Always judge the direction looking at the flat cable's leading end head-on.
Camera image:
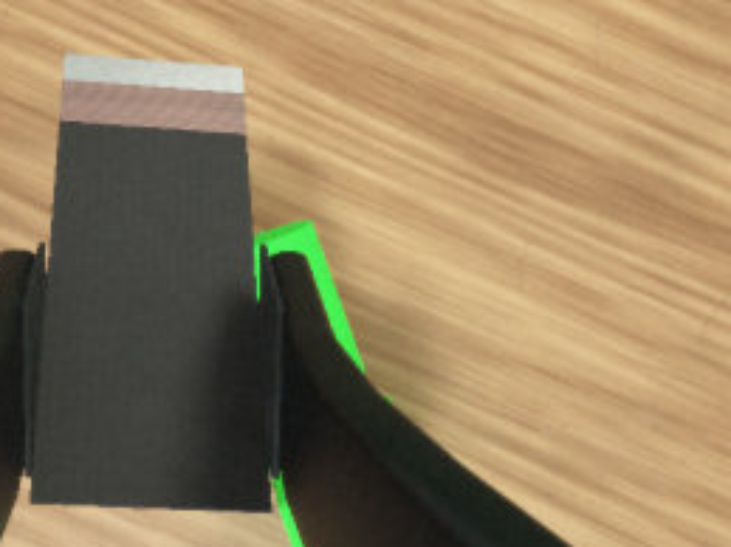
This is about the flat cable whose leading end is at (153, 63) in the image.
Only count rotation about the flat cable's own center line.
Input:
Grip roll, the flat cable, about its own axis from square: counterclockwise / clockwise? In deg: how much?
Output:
7° counterclockwise

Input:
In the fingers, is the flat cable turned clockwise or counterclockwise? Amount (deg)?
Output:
7° counterclockwise

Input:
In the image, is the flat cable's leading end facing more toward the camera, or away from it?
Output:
away
